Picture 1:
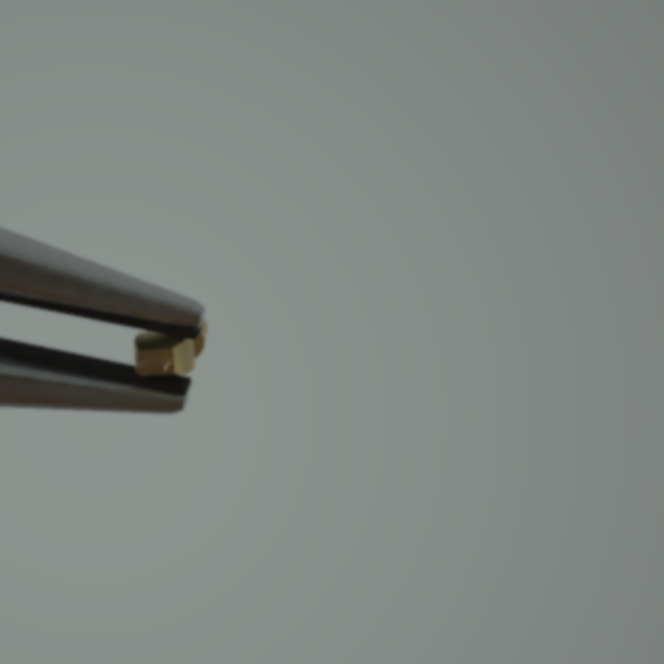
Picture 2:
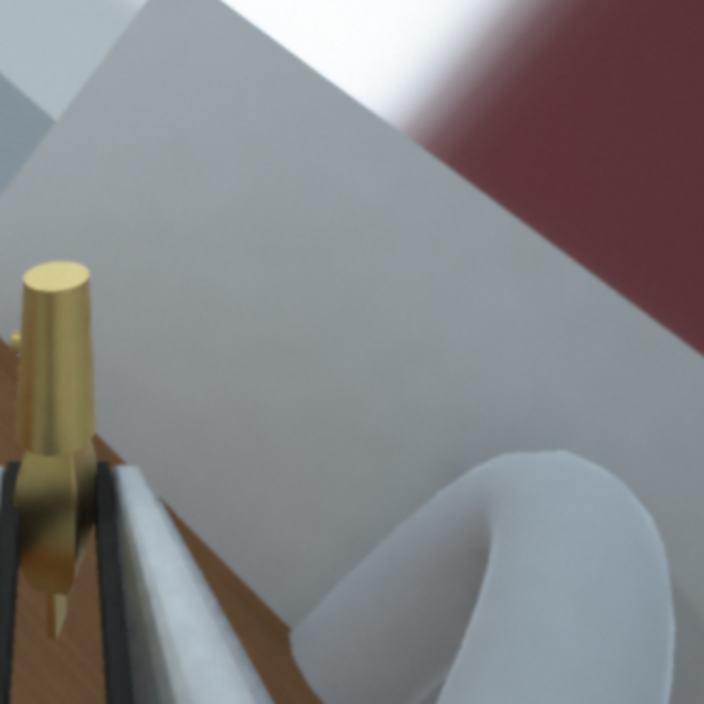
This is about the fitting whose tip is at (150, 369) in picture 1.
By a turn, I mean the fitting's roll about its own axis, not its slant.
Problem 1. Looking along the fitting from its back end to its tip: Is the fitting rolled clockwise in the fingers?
Yes
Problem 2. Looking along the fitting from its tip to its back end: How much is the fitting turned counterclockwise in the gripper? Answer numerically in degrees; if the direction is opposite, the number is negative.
14.6
